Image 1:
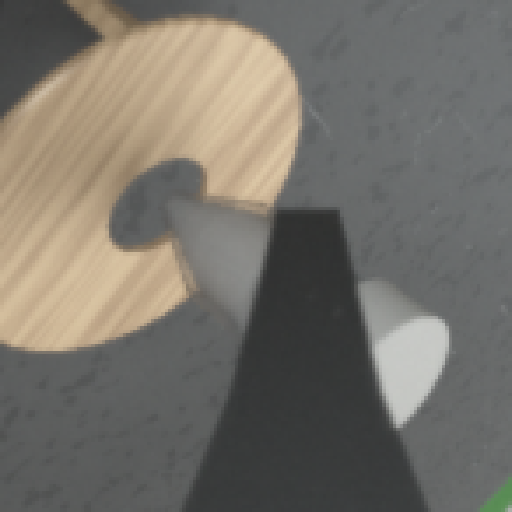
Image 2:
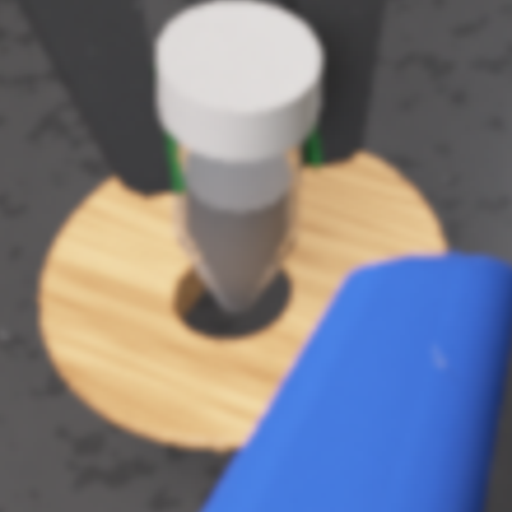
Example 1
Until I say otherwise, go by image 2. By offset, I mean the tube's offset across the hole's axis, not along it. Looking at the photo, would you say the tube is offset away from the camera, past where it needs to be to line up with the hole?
No
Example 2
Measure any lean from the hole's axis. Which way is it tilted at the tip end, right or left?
left
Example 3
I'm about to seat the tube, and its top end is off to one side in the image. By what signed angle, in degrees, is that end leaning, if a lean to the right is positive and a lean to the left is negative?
8.7°
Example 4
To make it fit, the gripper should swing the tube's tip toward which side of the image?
Right
